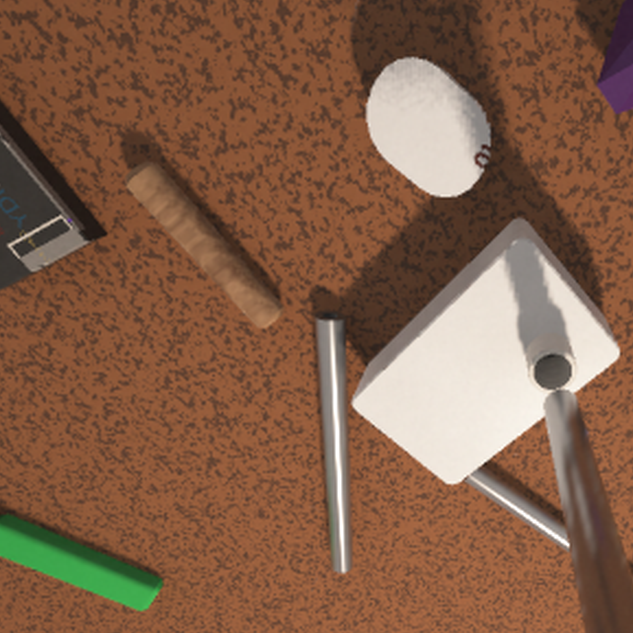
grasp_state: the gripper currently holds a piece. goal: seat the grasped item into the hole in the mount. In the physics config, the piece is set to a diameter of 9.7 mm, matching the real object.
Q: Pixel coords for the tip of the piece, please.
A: (560, 405)
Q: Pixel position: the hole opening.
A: (552, 372)
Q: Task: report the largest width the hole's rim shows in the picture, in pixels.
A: 39 px
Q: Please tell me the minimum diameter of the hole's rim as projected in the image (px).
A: 35 px
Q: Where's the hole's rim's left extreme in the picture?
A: (533, 376)
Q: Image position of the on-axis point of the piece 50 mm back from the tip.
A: (588, 517)
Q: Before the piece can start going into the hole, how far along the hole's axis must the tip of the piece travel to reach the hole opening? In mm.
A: 10.7 mm
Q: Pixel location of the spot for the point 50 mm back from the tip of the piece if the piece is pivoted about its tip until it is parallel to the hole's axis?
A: (585, 524)
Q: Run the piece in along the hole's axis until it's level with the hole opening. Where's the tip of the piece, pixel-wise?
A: (557, 387)
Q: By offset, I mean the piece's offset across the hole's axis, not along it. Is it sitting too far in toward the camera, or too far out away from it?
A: Too far out away from it
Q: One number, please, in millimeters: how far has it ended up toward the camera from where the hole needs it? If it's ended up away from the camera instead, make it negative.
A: -5.1 mm
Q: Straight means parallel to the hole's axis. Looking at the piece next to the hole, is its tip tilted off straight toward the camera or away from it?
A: Its tip is tilted off away from the camera.
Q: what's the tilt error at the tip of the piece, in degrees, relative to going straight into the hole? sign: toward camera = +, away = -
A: -2°
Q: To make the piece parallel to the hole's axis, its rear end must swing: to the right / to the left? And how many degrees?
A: left, 1°
